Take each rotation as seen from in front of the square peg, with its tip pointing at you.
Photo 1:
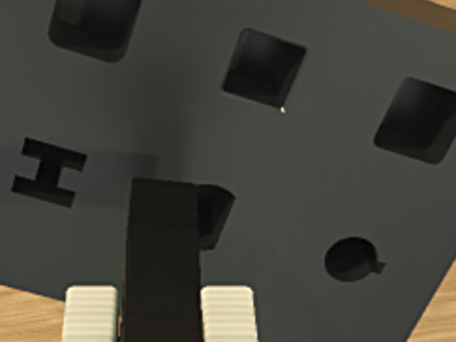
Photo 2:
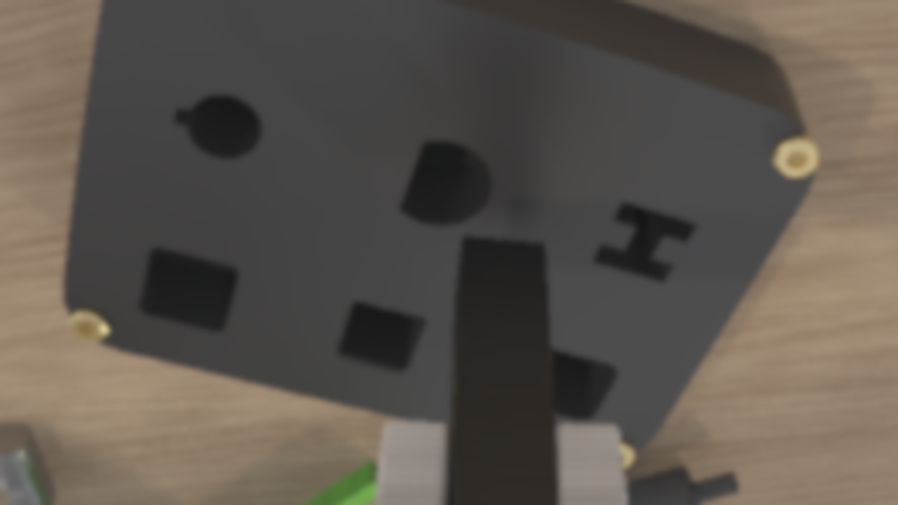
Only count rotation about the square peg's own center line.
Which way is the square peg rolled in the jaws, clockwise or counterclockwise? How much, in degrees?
6° counterclockwise
